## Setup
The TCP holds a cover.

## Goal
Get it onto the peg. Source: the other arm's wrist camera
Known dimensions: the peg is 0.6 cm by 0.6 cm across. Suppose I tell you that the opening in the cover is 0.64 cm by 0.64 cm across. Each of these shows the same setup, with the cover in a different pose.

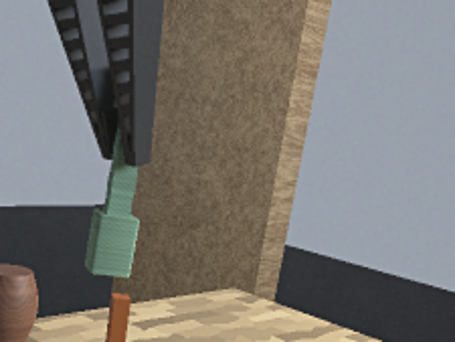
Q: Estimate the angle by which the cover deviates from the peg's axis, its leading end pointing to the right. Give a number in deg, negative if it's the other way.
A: -3
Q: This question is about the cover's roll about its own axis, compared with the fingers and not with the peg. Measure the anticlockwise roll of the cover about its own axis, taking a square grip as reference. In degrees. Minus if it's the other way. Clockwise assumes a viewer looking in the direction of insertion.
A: -18
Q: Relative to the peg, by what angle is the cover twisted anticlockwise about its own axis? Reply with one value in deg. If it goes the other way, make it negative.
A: 1
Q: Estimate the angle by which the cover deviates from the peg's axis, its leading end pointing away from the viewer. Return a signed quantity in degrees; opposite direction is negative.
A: -3
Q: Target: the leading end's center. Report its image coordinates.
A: (106, 271)

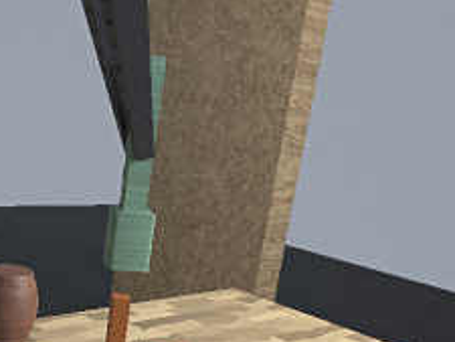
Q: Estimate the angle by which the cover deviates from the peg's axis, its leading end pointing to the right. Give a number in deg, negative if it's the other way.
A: 0
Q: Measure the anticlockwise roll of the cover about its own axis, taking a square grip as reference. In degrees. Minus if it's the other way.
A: 0
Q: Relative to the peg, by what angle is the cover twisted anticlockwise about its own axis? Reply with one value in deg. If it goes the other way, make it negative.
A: 0
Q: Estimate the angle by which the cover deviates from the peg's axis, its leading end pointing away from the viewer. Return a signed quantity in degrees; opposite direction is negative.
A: 0
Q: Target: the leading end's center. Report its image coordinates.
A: (125, 266)

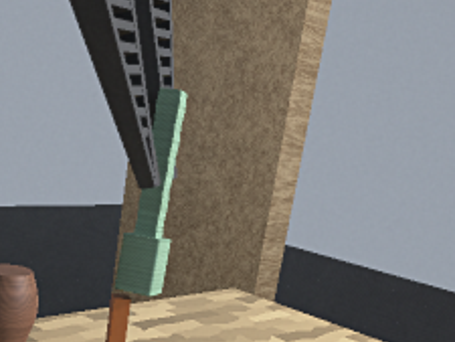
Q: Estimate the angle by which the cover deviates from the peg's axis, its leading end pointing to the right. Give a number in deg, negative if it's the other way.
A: -2
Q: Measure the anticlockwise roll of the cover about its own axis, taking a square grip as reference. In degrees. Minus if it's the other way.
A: 0
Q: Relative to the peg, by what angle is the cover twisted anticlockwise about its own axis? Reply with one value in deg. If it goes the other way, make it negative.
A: -33
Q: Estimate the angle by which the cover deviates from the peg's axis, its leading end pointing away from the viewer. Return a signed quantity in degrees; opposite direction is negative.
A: -8
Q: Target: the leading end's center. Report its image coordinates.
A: (138, 291)

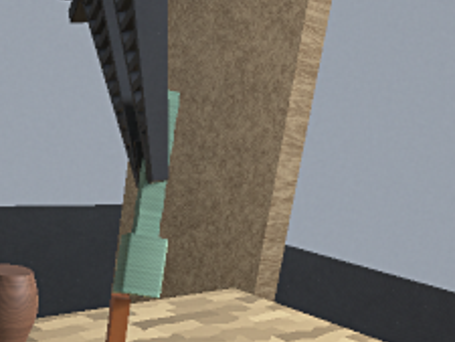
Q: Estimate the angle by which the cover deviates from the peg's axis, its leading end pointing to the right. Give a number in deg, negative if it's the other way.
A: -1
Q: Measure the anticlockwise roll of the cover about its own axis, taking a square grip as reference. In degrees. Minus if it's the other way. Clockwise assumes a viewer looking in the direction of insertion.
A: 0
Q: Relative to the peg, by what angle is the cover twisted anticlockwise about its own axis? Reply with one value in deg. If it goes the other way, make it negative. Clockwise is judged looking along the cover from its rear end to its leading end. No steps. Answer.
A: -1
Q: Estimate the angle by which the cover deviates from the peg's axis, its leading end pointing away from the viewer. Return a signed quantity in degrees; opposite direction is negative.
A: -17
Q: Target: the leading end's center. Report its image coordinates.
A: (135, 294)

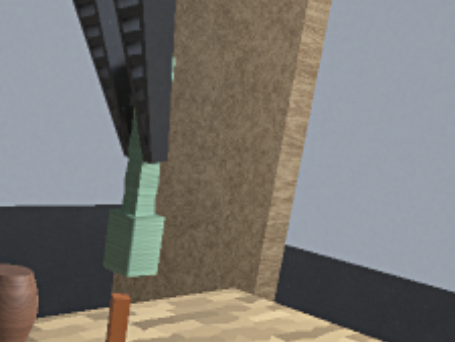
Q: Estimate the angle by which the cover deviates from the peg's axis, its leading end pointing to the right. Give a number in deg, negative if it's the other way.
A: 0
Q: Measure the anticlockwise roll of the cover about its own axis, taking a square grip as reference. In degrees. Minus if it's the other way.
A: 16
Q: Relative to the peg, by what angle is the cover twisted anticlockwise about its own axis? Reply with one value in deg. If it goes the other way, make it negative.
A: 27
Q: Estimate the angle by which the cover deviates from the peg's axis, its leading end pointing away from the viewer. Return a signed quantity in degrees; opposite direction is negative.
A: 1
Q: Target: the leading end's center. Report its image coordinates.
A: (129, 270)

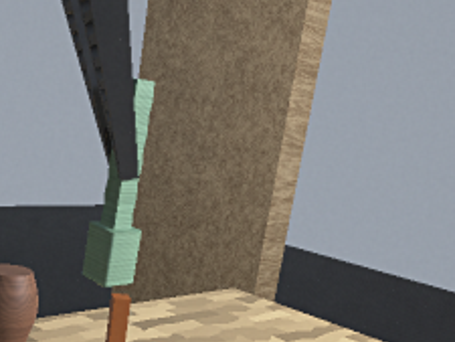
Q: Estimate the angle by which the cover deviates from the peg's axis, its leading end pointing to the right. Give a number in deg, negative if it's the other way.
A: -2
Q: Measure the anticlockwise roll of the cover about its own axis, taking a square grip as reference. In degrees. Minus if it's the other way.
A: 31
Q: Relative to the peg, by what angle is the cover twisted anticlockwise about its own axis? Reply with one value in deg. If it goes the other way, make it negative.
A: 30
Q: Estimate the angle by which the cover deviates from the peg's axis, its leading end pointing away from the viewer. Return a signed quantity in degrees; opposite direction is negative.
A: 3
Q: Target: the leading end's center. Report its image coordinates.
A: (107, 279)
